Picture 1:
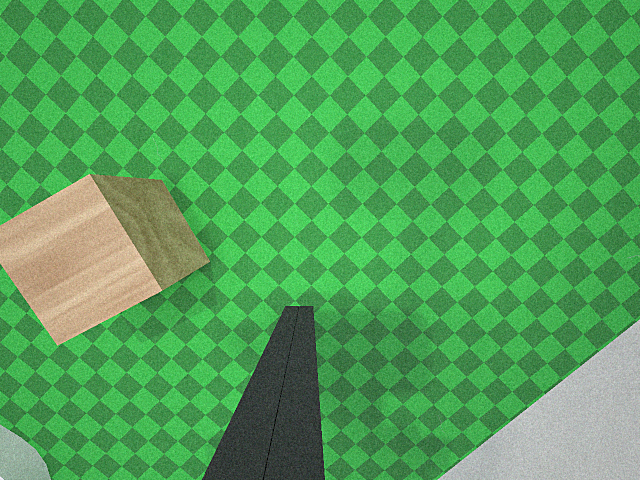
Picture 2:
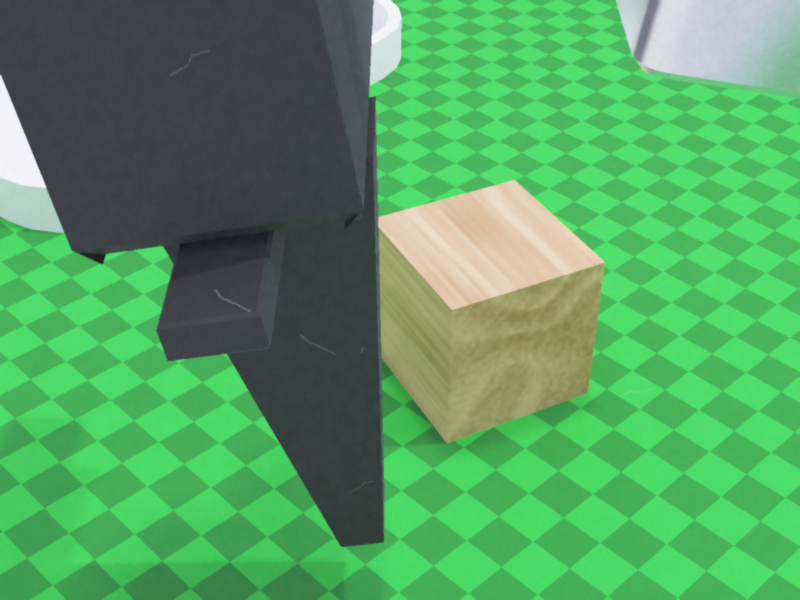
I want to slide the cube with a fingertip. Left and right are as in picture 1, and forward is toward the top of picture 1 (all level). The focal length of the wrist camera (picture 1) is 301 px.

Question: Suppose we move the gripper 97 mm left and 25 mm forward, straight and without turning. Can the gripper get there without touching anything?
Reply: No
